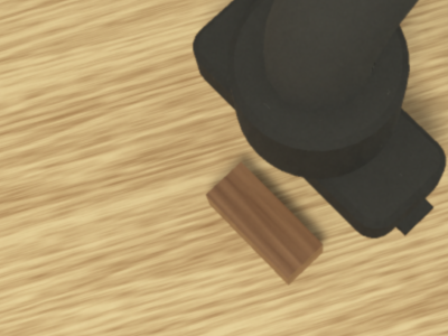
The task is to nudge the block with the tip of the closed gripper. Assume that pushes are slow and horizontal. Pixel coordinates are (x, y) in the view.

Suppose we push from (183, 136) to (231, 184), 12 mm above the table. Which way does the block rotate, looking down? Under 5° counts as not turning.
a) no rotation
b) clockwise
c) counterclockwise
a
